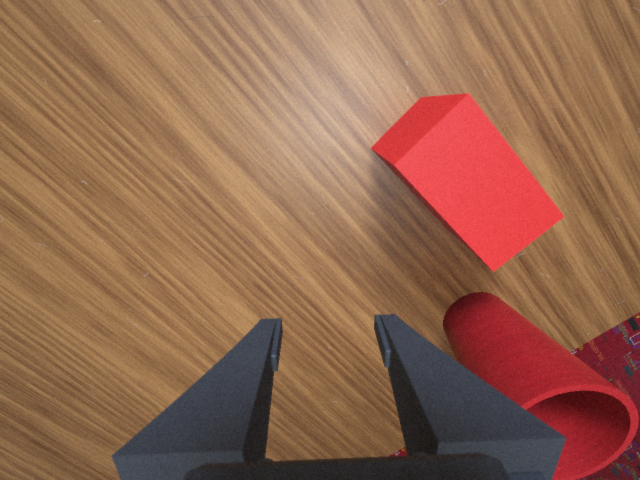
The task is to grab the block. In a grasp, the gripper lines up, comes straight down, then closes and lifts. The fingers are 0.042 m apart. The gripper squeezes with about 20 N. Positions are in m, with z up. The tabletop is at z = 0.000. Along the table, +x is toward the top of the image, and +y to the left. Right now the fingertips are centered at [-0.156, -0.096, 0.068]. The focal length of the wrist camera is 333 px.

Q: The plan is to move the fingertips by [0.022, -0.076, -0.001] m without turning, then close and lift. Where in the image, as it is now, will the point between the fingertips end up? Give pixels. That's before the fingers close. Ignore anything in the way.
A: [501, 278]

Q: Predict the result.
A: The fingers miss it, and close on air.
